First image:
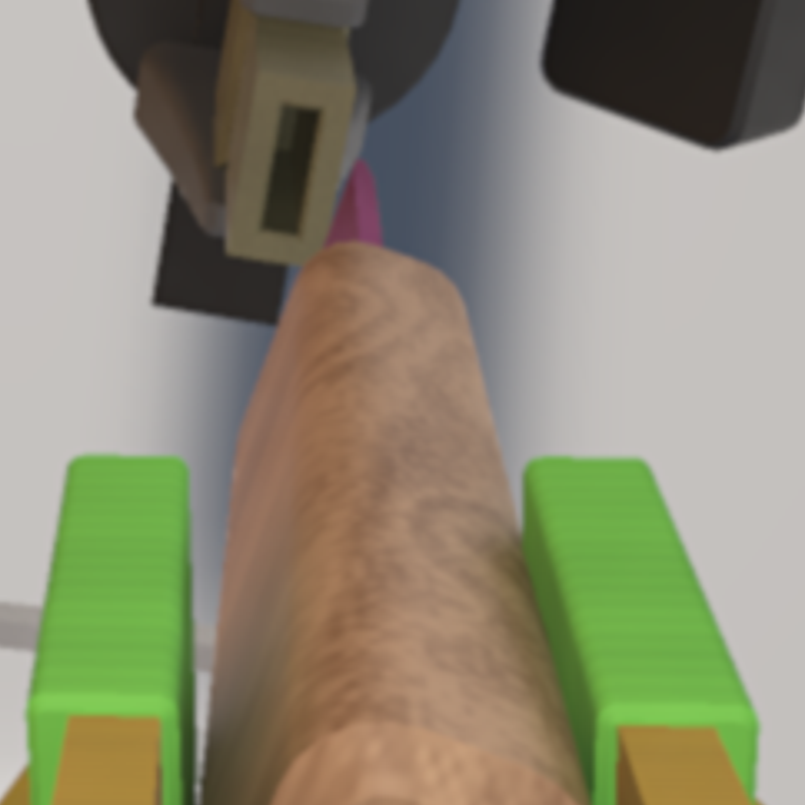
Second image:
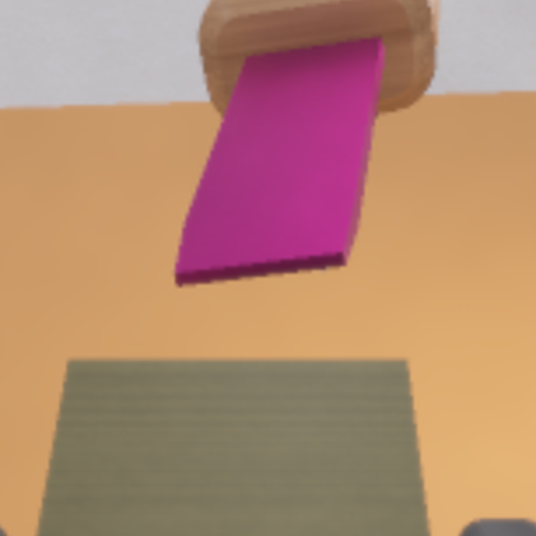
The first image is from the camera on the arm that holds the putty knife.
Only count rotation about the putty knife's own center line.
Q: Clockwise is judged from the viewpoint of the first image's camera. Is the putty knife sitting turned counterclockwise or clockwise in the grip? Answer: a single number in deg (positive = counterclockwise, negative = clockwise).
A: -20.5

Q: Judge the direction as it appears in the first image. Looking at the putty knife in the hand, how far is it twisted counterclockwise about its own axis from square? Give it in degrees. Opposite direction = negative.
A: -20.5

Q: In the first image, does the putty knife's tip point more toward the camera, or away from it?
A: away

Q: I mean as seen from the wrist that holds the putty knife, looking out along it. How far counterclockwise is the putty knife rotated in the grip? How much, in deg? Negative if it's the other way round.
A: -20.5
